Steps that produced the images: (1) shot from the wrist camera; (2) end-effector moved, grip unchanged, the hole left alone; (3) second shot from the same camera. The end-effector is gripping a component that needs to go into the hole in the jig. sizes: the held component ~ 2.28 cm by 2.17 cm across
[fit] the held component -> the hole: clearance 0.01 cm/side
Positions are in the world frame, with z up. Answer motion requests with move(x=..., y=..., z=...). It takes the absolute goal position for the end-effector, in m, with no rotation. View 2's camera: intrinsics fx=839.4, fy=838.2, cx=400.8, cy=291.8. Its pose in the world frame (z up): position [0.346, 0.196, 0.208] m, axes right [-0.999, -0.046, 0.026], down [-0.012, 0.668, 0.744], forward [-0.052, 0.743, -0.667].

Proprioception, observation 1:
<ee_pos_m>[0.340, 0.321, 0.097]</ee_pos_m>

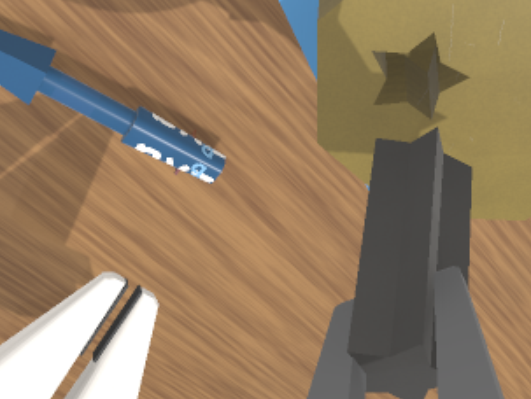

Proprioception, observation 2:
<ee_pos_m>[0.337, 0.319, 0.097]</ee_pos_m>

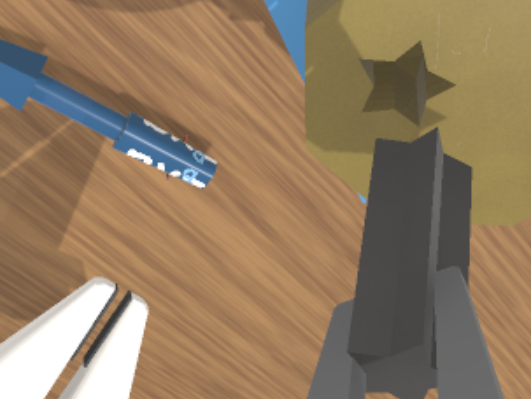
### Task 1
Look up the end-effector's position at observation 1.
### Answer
[0.340, 0.321, 0.097]
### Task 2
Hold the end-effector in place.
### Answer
move(x=0.337, y=0.319, z=0.097)
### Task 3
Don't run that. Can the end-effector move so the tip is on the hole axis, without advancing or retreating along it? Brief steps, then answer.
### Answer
Now at [0.337, 0.319, 0.097]
Move by [0.004, -0.010, 0.000]
x: 0.337 + 0.004 = 0.341
y: 0.319 - 0.010 = 0.309
z: 0.097 + 0.000 = 0.097
Answer: move(x=0.341, y=0.309, z=0.097)
